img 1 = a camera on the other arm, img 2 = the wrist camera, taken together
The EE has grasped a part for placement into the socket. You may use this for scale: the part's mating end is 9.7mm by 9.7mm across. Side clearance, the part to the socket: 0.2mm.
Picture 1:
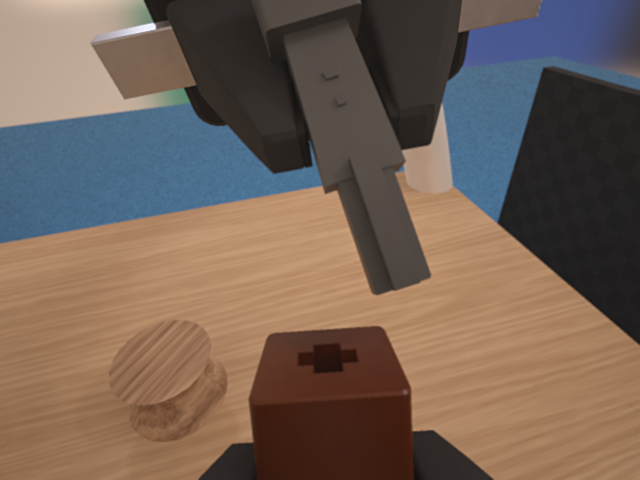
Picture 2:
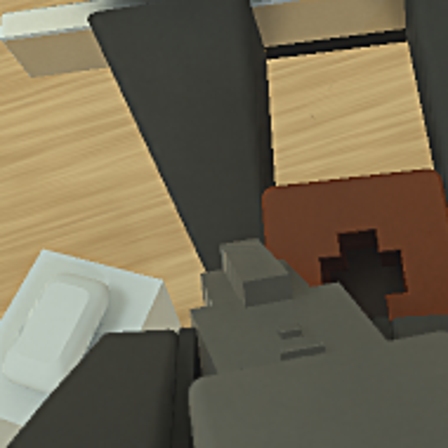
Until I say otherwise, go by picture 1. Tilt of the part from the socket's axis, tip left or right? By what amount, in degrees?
Right, 16 degrees

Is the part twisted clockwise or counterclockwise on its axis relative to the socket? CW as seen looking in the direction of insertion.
Counterclockwise

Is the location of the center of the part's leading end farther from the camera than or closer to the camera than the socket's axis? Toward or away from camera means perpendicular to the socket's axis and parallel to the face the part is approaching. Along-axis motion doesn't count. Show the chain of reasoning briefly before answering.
Tip at (401, 286), socket at (327, 356)
Gap along the axis ≈ 11.4 mm
Pushed straight in, it lands at (403, 349)
Its miss has a component of 6.1 px farther from the camera
Scale that way ≈ 2.76 px/mm
Offset = 6.1 / 2.76 = 2.2 mm
Answer: Farther

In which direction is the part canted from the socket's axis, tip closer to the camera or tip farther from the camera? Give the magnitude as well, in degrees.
Closer, 14 degrees

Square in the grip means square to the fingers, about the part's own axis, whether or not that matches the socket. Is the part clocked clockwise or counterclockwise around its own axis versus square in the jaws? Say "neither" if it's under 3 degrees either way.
Counterclockwise
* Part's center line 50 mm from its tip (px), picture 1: (310, 25)
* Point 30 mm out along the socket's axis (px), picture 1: (315, 181)
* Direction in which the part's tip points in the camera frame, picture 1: [0.31, 0.95, -0.10]
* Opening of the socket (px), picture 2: (362, 275)
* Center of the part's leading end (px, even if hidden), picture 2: (244, 285)
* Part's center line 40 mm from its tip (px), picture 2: (311, 398)
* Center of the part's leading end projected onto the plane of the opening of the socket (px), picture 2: (258, 292)

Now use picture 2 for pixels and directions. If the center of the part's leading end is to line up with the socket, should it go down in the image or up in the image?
Up

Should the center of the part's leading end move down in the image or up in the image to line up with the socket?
Up
